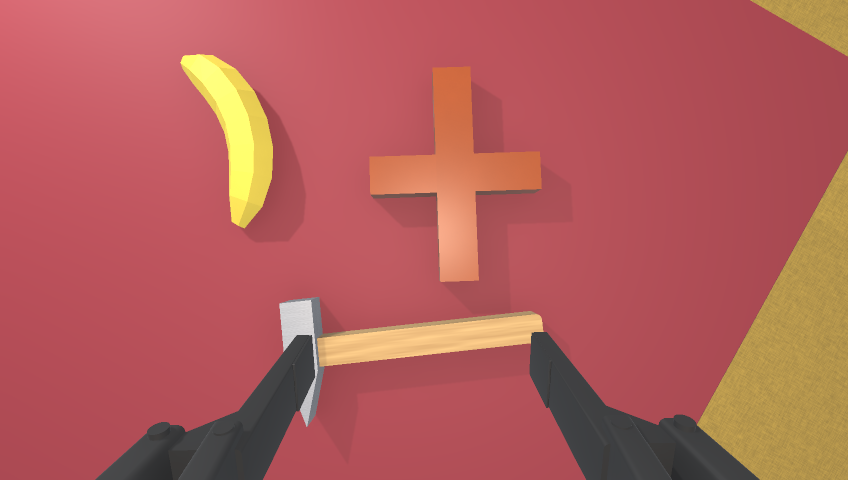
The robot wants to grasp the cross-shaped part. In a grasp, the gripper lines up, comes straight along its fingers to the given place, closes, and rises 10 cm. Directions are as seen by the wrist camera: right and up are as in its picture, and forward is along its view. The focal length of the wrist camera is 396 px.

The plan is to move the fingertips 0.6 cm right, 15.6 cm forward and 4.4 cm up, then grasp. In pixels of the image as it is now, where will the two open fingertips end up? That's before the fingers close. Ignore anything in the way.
[378, 238] and [483, 237]

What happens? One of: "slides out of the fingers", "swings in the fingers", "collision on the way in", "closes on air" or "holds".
holds

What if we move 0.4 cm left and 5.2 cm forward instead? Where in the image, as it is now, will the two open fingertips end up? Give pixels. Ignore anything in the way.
[334, 325] and [494, 323]

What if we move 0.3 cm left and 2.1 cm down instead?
[306, 412] and [522, 409]
